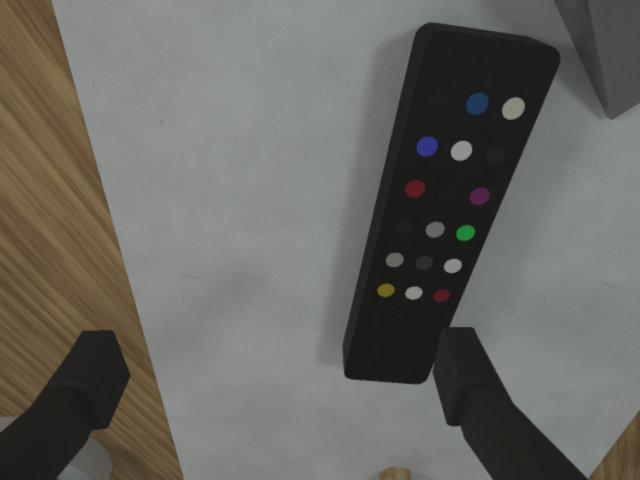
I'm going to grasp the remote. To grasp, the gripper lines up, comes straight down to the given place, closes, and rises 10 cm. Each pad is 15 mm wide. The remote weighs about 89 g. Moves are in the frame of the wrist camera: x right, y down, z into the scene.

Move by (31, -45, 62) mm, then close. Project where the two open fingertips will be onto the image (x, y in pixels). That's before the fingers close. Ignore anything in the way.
(271, 201) and (472, 199)

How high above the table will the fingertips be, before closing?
2 mm

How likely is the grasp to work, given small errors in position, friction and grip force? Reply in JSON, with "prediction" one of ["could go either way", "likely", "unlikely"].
{"prediction": "unlikely"}

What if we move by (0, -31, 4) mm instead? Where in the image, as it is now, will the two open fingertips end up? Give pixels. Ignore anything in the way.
(130, 235) and (432, 233)

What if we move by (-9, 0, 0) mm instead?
(88, 353) and (401, 350)

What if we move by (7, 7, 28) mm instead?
(183, 352) and (433, 350)

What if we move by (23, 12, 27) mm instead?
(234, 368) and (486, 365)

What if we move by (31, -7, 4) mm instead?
(246, 322) and (548, 319)

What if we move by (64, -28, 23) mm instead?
(362, 243) and (621, 241)

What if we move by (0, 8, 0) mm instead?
(123, 382) and (436, 380)
